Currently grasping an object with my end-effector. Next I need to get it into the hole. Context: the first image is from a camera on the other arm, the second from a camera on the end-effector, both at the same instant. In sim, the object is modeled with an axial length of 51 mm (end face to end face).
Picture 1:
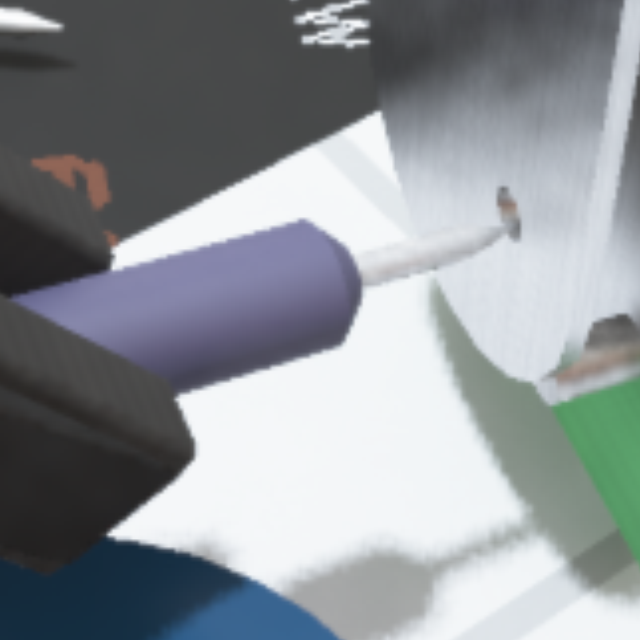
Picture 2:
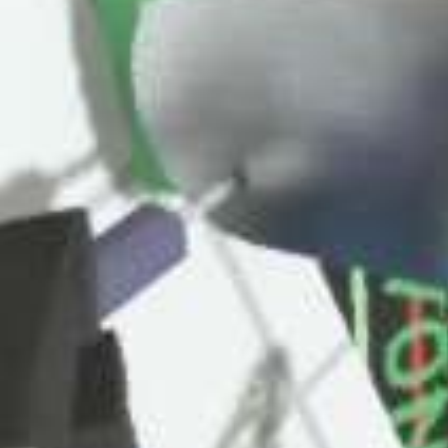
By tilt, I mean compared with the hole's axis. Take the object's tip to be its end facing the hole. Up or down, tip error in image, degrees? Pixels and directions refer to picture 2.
Up 7°

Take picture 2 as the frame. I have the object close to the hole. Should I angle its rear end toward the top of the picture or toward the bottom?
Top

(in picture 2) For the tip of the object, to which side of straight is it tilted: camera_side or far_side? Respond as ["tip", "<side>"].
["tip", "far_side"]

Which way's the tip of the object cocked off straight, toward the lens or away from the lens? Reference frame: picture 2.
Away

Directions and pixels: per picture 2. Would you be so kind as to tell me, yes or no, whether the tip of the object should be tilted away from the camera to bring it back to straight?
No

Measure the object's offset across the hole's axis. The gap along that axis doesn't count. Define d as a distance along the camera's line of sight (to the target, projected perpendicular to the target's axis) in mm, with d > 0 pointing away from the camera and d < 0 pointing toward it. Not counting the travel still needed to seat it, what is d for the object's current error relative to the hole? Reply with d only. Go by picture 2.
0.9
